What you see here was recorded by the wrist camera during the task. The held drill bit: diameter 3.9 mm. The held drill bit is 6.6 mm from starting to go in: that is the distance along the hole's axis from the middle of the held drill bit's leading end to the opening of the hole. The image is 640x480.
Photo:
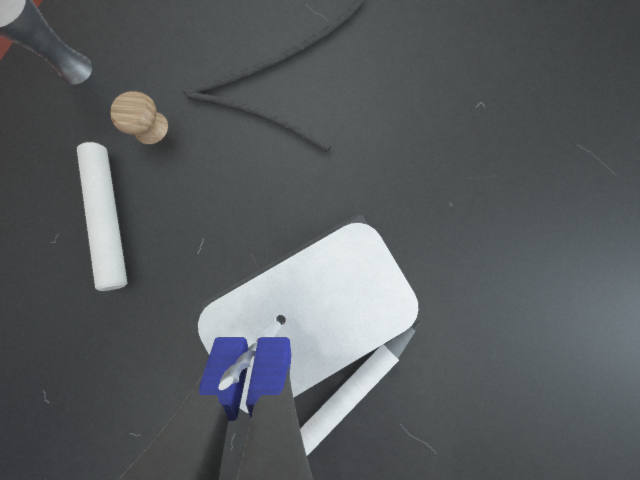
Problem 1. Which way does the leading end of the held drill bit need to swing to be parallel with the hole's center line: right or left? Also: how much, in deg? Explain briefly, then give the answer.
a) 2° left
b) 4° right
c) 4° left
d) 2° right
Leading end at x=276, y=325
50 mm back along its center line: x=239, y=368
If it were straight, that would be at x=247, y=368
The difference has a component of 8.1 px left
At about 3.98 px/mm, that's 8.1 / 3.98 = 2.0 mm
Its rear end leans asin(2.0 / 50) = 2° that way, so its leading end points right
Final answer: a
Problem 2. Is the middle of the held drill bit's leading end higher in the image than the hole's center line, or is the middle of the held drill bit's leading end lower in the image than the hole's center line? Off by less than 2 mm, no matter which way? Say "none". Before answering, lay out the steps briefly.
Leading end at x=276, y=325, hole at x=280, y=320
Gap along the axis ≈ 6.6 mm
Pushed straight in, it lands at x=278, y=322
Its miss has a component of 2.5 px down in the image
Scale that way ≈ 2.3 px/mm
Offset = 2.5 / 2.3 = 1.1 mm
Final answer: none
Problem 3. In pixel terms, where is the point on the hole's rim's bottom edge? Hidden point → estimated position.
x=280, y=325
